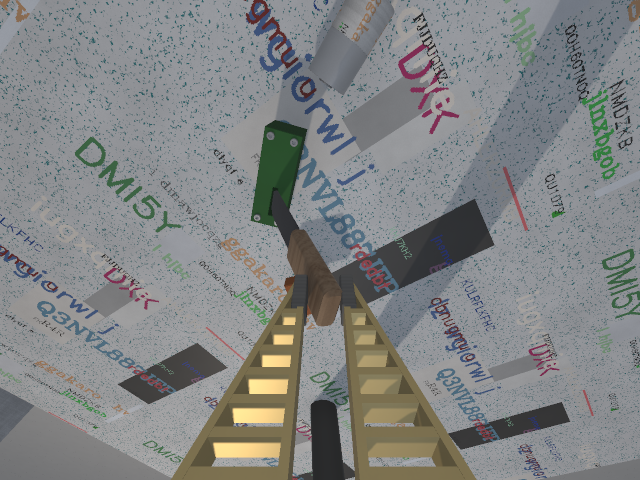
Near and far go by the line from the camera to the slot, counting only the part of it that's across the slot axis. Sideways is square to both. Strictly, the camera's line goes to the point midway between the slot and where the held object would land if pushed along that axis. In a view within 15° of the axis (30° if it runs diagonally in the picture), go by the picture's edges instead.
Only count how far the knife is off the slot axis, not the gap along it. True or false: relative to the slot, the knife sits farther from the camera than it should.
False
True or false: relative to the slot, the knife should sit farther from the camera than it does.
True
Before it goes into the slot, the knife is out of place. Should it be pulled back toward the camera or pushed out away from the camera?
Pushed out
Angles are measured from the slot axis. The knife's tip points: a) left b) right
a
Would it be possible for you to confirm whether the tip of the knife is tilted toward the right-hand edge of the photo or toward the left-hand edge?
It is tilted toward the left-hand edge.
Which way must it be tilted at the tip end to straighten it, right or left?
right
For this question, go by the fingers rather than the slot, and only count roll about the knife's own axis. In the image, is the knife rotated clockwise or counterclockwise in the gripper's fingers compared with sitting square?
clockwise
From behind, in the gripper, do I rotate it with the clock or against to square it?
against
